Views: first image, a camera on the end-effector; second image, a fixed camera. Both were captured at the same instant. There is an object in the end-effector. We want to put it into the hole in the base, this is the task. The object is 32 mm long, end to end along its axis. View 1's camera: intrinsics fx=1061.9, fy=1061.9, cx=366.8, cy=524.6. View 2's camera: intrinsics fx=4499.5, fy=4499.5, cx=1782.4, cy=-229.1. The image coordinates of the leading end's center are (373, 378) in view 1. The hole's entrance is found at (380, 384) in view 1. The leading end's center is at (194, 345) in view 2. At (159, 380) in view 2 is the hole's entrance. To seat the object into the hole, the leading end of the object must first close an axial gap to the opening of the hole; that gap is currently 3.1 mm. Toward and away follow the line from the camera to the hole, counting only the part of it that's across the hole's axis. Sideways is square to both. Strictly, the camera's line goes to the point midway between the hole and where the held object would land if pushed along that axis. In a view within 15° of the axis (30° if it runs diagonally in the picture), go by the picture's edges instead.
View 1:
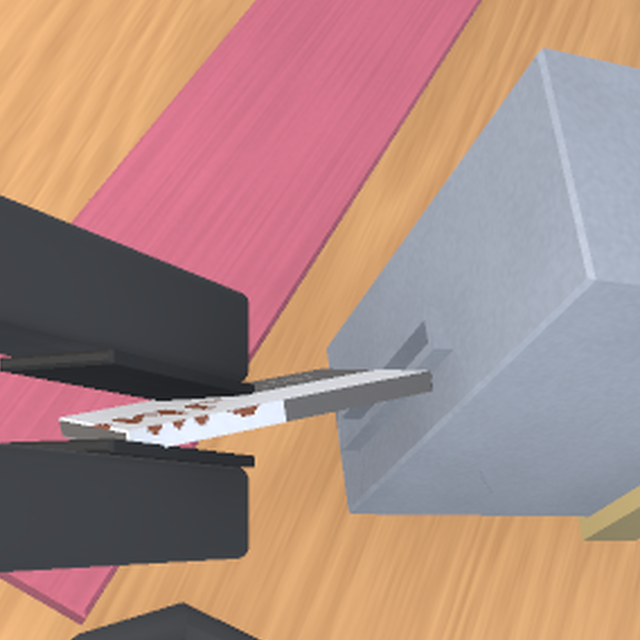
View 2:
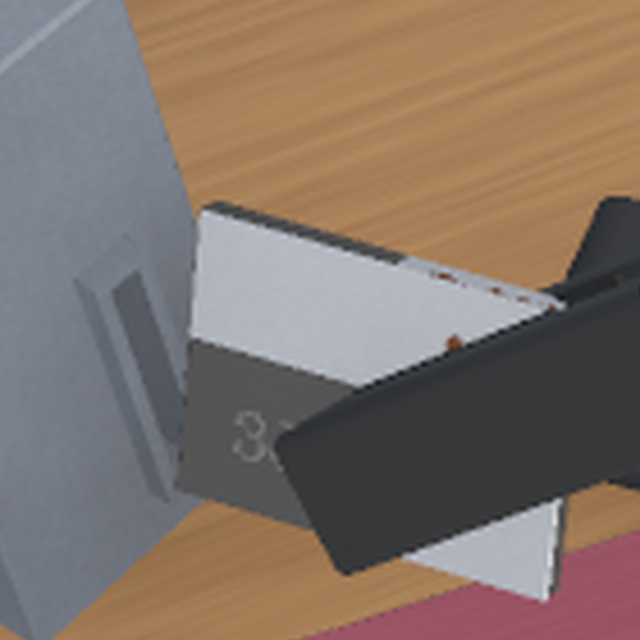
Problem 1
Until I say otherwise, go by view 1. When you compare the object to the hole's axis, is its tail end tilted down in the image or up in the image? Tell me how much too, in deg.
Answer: Down, 12.9°
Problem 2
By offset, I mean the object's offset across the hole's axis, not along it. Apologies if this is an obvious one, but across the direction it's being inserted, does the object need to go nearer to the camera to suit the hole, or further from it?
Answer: further
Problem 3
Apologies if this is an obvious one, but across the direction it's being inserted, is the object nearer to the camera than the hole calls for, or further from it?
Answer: nearer
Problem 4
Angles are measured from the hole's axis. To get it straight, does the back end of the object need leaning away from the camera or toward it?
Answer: Away from the camera
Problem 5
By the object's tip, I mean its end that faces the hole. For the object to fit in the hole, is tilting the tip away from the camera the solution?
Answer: No
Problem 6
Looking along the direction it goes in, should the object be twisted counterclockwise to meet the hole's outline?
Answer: Yes.
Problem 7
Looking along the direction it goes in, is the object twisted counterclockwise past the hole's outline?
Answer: No.
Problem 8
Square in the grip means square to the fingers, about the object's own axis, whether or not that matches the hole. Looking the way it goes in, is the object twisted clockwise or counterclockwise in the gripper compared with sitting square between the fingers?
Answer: It's twisted clockwise in the gripper.
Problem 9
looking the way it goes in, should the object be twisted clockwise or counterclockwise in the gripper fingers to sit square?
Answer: counterclockwise
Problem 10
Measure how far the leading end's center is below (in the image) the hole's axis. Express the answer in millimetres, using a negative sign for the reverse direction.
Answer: -1
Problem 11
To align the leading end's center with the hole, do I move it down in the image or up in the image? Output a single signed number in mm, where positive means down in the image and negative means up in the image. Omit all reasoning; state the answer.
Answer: 1
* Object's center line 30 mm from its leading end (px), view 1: (110, 430)
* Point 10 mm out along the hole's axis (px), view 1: (299, 378)
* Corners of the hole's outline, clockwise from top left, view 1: (424, 319), (428, 342), (344, 438), (341, 418)
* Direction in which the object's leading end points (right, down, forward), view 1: [0.86, -0.23, 0.46]
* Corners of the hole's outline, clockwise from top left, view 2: (110, 291), (138, 267), (205, 464), (179, 488)
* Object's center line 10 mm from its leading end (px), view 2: (310, 379)
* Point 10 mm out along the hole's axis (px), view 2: (253, 437)
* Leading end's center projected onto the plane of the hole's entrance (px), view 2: (164, 327)
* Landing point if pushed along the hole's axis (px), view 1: (399, 380)
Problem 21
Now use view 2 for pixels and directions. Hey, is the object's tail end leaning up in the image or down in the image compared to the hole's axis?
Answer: Up
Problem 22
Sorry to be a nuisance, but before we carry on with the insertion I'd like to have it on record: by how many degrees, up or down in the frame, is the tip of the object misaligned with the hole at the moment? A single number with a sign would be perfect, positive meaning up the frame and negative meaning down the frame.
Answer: -13.0°
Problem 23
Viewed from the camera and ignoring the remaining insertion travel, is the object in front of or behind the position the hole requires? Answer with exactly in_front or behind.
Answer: in_front
